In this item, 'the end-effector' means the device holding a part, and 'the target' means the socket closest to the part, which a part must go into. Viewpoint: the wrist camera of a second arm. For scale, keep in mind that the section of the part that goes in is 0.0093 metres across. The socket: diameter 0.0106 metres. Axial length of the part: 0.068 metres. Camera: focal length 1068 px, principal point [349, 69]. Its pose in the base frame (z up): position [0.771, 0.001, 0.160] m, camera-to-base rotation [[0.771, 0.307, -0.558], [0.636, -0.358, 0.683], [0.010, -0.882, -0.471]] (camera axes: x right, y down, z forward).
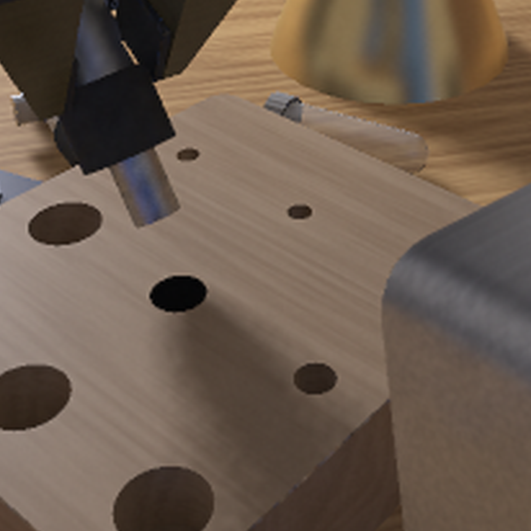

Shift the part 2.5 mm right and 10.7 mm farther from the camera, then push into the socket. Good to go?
Not yet. That move goes the wrong way. Tilt the part's top 18 deg right and 28 deg closer to the camera, pivoting on its leading end. Shift the part 2.5 mm right and 10.7 mm closer to the camera. Then push it straight in.
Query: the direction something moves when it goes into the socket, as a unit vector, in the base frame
[0.00, 0.00, -1.00]
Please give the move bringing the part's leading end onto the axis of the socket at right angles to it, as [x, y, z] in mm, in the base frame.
[9.9, -4.8, 0.0]
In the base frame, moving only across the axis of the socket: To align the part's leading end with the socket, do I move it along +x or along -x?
+x
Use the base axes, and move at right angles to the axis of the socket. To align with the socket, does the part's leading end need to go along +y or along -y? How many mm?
-y, 4.8 mm
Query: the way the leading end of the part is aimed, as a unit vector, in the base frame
[0.55, -0.04, -0.83]
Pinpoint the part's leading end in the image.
[158, 217]
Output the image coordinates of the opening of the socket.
[178, 293]
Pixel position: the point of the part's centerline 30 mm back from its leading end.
[94, 72]
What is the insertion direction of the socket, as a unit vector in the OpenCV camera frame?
[-0.01, 0.88, 0.47]
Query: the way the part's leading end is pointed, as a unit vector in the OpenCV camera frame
[0.39, 0.92, 0.06]
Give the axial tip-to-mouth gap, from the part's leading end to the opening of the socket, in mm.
10.0 mm
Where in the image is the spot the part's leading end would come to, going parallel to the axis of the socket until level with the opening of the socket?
[162, 259]
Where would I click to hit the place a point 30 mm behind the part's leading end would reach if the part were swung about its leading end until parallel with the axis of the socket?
[145, 79]
